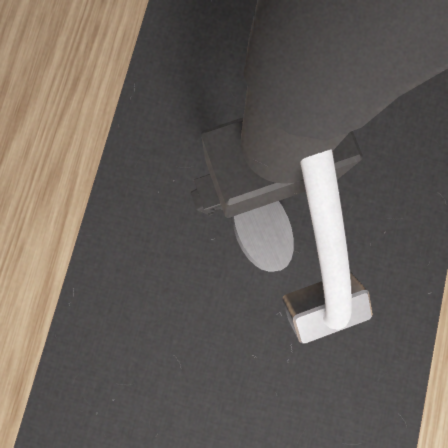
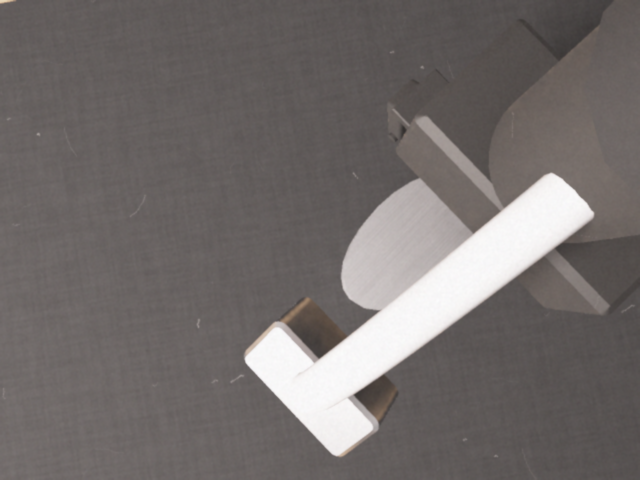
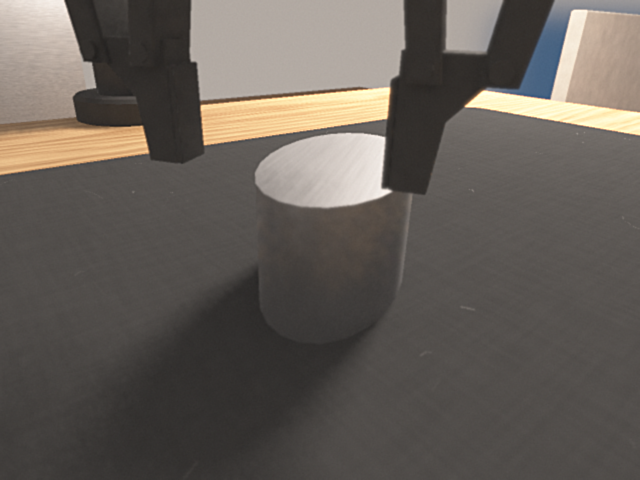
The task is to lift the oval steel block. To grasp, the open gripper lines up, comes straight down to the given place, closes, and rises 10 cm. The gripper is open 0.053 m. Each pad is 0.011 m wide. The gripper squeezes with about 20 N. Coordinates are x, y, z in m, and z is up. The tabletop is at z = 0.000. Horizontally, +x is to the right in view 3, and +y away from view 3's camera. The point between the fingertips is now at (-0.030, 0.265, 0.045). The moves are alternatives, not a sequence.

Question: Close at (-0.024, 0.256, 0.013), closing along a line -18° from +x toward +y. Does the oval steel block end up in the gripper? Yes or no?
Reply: No

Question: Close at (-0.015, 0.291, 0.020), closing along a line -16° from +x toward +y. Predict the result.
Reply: It's held firmly, and lifts cleanly.

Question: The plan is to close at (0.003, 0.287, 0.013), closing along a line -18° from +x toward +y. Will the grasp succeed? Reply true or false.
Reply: false

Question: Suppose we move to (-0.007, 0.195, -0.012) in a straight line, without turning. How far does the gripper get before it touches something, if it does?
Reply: About 0.075 m

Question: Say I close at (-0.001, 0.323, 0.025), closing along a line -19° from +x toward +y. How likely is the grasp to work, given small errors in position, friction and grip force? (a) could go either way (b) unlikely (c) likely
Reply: b

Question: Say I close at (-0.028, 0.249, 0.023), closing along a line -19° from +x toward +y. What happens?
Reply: It slips out as the fingers close.

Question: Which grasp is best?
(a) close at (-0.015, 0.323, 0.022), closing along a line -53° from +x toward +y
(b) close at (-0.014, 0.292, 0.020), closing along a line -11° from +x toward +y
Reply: (b)
